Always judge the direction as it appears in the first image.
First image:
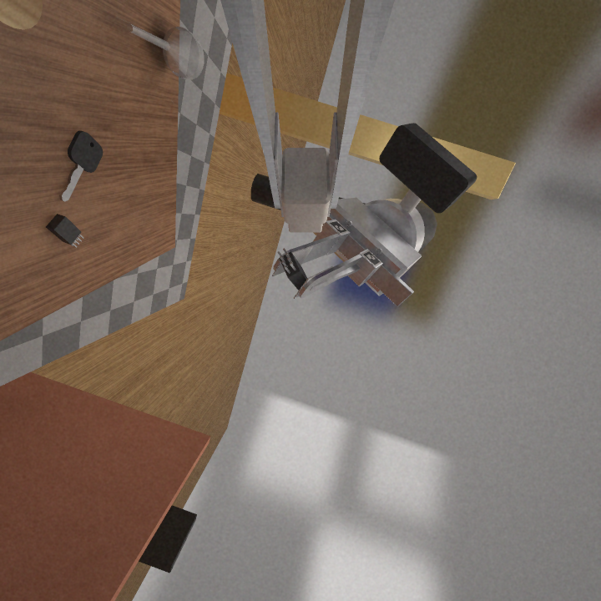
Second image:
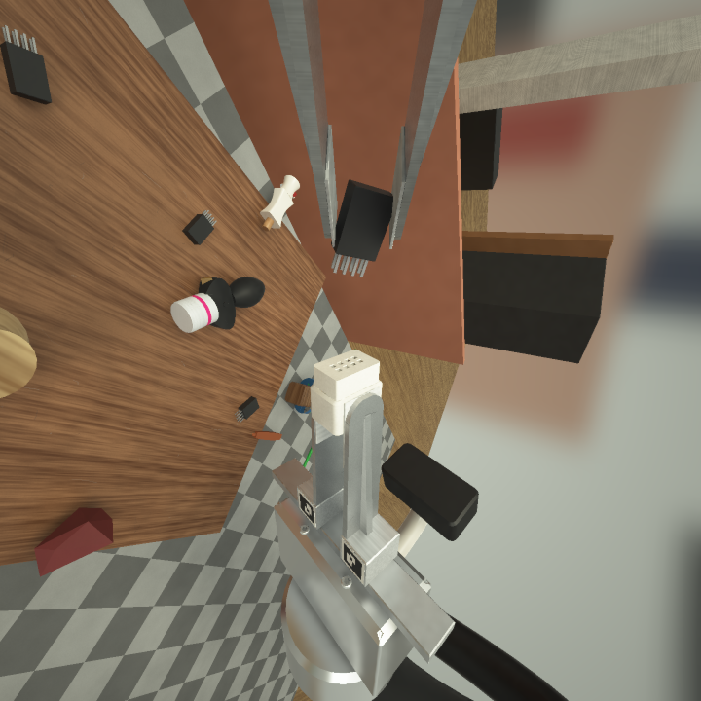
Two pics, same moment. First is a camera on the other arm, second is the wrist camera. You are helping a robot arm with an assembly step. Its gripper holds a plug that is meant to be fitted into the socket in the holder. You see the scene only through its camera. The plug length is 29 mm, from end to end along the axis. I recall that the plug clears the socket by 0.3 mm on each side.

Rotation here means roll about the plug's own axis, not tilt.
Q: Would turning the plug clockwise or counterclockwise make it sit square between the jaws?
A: counterclockwise
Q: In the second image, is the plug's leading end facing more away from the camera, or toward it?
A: away
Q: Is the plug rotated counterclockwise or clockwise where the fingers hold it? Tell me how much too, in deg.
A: 18° clockwise
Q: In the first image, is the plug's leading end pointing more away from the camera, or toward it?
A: toward
